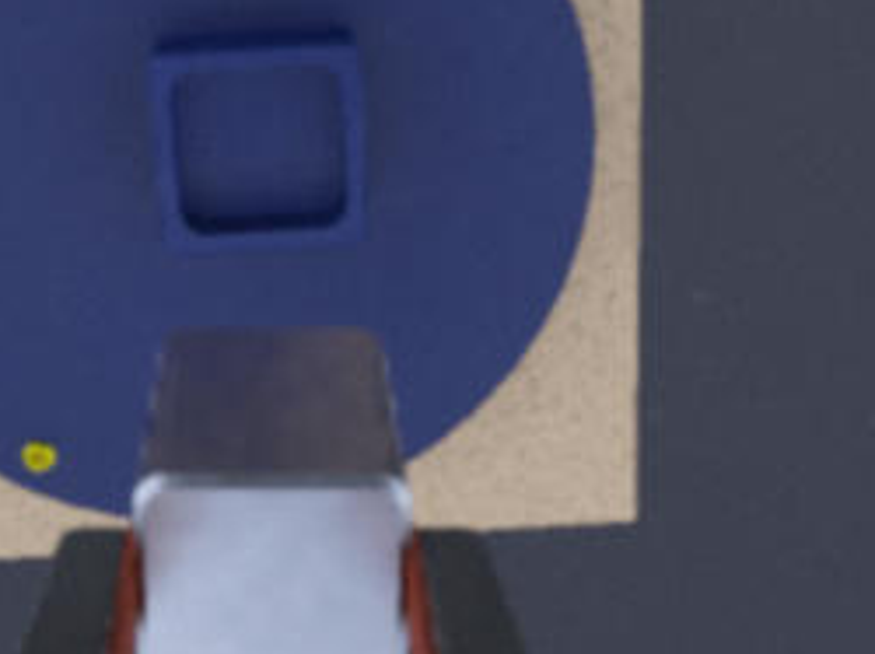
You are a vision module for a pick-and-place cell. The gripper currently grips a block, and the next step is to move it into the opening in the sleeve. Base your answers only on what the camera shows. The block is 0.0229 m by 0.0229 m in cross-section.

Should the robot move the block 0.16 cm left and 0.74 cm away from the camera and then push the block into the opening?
No. That move goes the wrong way. Twist the block 4° counterclockwise, as seen from its rear end. Shift the block 0.16 cm left and 0.74 cm toward the camera. Then push it straight in.
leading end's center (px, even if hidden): (271, 427)
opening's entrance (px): (259, 151)
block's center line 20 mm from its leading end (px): (272, 520)
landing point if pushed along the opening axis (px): (270, 199)
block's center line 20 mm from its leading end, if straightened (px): (272, 522)
